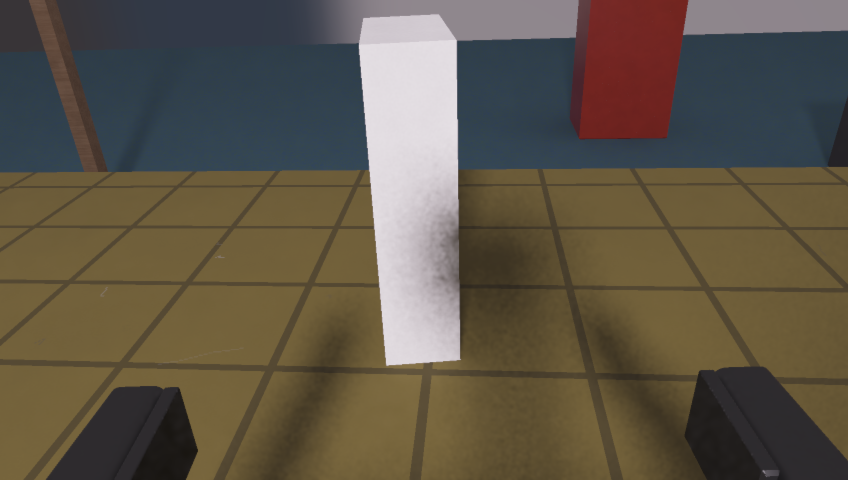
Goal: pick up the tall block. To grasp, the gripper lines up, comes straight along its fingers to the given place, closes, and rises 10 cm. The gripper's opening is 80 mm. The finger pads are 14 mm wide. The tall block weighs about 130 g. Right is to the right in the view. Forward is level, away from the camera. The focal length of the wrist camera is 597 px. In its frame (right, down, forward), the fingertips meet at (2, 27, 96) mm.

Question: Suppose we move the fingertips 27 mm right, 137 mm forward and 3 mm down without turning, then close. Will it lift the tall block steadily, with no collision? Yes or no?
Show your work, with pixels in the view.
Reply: Open fingertips: (393, 149) and (613, 141)
Their height above the table: 64 mm
Way in: a finger hits the tall block at (370, 179).
Answer: No
